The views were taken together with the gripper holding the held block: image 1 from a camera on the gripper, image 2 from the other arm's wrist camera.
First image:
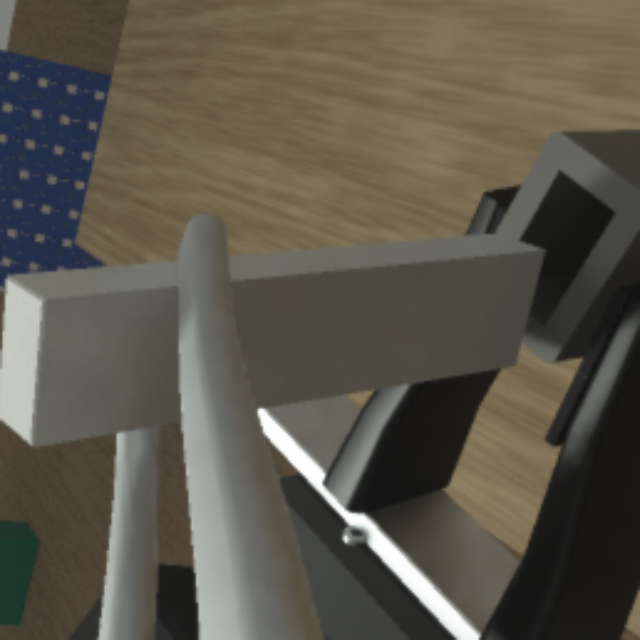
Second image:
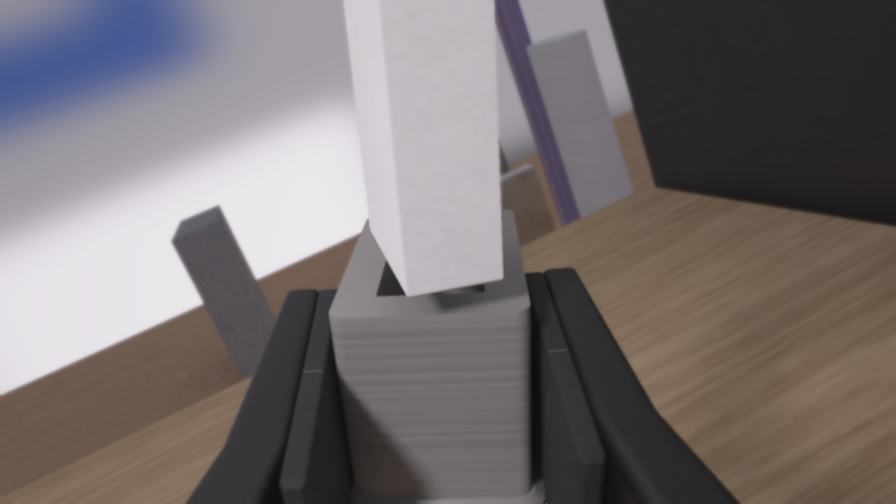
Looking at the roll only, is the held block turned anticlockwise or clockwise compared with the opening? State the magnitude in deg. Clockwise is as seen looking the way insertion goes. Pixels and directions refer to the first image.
Anticlockwise, 19 degrees
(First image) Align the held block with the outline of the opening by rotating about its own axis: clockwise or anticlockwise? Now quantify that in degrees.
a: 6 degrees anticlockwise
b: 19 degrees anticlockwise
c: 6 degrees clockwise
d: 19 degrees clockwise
d
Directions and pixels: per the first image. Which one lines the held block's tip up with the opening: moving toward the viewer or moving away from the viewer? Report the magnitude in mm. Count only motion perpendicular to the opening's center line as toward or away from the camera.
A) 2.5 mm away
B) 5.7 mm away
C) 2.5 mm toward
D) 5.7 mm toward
D
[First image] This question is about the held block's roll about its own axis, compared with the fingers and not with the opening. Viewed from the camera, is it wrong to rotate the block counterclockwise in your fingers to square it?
Yes
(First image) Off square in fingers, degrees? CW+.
-19°
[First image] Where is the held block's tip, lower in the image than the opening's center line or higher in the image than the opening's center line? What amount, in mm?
Lower, 6.9 mm
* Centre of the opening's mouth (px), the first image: [551, 249]
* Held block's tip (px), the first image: [507, 299]
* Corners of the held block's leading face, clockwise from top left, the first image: [498, 233], [547, 249], [517, 365], [471, 345]
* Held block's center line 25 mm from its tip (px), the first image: [392, 314]
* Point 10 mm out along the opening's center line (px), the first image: [508, 254]
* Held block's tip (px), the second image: [429, 254]
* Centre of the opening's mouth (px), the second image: [434, 254]
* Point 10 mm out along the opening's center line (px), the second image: [428, 175]
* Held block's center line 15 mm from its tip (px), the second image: [418, 113]
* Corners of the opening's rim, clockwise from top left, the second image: [395, 225], [481, 221], [485, 292], [375, 296]
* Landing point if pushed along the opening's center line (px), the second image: [432, 287]
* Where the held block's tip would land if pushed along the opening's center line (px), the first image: [524, 297]
